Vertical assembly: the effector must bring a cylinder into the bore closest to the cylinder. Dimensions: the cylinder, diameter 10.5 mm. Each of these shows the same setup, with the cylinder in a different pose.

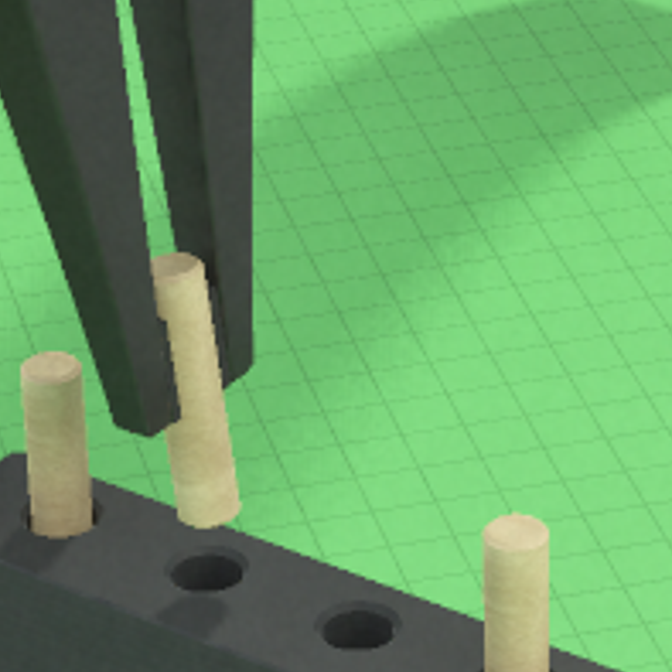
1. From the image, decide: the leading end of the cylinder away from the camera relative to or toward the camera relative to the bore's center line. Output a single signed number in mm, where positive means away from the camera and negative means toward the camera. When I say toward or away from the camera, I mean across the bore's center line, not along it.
-5.8
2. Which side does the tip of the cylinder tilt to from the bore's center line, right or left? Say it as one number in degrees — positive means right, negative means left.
+5
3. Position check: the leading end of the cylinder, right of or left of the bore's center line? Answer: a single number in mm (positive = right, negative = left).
+1.0
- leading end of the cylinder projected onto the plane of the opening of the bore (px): (213, 587)
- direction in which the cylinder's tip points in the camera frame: [0.11, 0.87, 0.47]

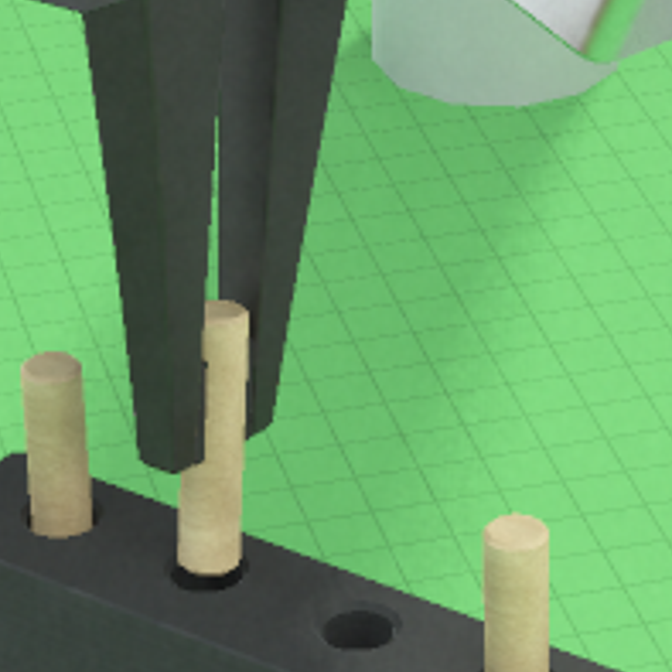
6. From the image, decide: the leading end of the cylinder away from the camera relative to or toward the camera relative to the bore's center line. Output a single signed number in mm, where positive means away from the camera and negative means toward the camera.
0.0
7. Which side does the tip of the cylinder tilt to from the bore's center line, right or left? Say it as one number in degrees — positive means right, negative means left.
-4
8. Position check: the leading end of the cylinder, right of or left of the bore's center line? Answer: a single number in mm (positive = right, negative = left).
+0.4
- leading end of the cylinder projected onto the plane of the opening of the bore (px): (208, 568)
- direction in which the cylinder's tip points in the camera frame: [-0.06, 0.91, 0.40]

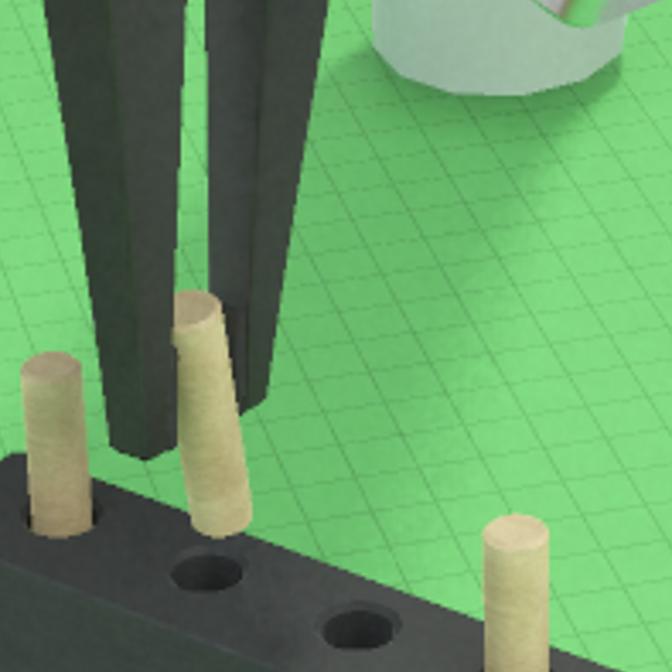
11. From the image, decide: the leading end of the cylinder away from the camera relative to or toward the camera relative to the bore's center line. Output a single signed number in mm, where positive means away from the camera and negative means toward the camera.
-2.0
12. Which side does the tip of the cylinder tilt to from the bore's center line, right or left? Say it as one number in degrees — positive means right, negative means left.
+5
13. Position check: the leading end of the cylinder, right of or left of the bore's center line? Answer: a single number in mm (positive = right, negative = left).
+3.1
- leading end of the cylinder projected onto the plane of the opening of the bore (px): (225, 574)
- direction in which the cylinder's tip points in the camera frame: [0.08, 0.74, 0.67]

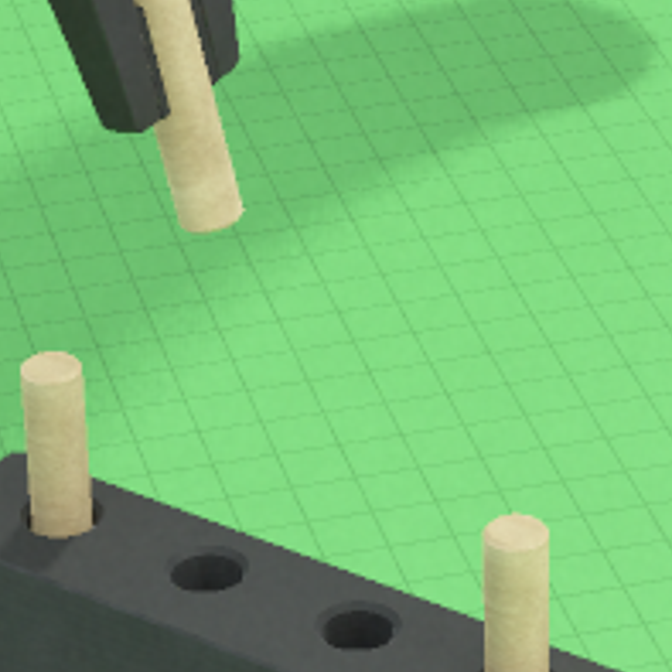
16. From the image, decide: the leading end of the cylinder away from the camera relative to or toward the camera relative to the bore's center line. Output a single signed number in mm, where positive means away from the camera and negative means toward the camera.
-3.3
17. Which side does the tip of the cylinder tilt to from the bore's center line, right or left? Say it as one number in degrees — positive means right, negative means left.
+11
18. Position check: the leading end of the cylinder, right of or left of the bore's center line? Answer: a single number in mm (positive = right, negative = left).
+3.9
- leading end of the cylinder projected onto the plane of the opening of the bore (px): (230, 578)
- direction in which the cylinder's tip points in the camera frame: [0.21, 0.88, 0.43]
